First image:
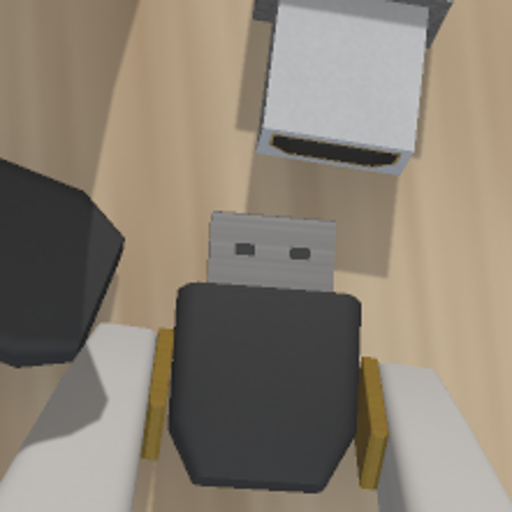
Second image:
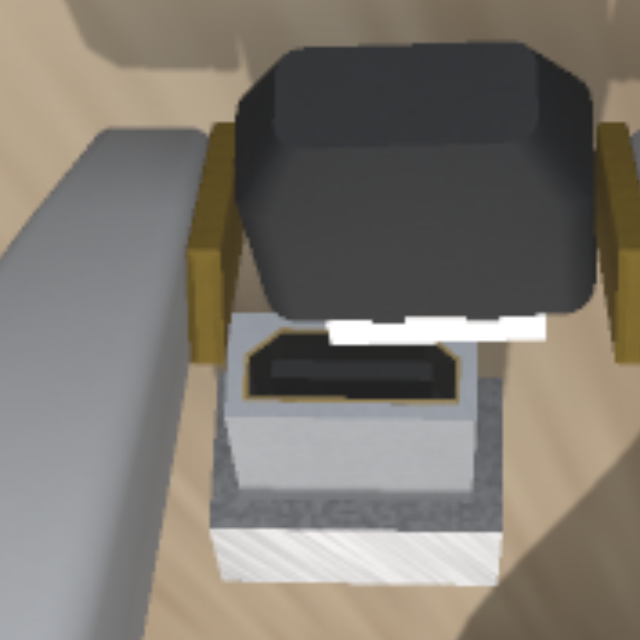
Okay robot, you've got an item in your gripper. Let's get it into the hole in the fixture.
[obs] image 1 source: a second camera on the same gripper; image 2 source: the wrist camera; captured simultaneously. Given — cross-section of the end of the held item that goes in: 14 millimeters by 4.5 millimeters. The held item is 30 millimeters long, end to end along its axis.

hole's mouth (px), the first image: [333, 152]
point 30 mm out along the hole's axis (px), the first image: [303, 405]
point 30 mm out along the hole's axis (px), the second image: [338, 176]
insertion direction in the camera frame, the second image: [0.00, 0.45, 0.89]
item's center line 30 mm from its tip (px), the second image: [406, 97]
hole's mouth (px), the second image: [352, 365]
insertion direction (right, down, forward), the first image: [0.12, -0.97, 0.22]

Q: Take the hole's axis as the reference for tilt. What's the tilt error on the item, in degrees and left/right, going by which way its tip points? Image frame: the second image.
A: 4° right

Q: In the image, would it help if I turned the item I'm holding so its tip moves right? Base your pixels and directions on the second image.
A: No
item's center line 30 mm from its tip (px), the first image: [258, 482]

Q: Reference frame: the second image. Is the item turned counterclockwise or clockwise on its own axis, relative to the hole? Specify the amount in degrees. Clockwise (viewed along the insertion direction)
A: counterclockwise, 1°
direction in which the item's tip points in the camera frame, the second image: [0.07, 0.46, 0.89]
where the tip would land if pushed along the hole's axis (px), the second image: [438, 364]
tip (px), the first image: [272, 221]
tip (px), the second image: [439, 312]

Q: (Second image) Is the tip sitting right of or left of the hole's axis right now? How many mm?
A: right, 6 mm

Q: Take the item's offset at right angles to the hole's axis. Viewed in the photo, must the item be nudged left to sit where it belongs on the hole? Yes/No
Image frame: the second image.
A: Yes
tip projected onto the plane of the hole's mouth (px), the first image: [281, 144]
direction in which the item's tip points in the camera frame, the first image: [0.05, -0.98, 0.21]
